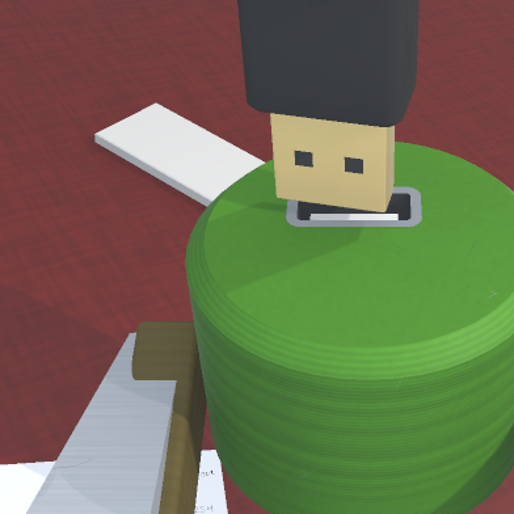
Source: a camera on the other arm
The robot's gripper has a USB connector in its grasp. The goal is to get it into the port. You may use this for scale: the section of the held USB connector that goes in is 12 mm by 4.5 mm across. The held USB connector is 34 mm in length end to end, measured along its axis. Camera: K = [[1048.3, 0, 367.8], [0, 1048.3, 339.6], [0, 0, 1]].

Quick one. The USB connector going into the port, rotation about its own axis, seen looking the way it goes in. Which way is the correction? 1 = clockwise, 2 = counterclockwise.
2

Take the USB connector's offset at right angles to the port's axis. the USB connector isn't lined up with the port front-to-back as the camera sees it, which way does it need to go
back, away from the camera

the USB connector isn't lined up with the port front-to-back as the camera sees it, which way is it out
forward, toward the camera

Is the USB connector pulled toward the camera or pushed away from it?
pulled

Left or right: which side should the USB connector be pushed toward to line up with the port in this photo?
right

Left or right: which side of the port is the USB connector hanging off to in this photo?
left

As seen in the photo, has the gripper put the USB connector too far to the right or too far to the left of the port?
It has put it too far to the left.
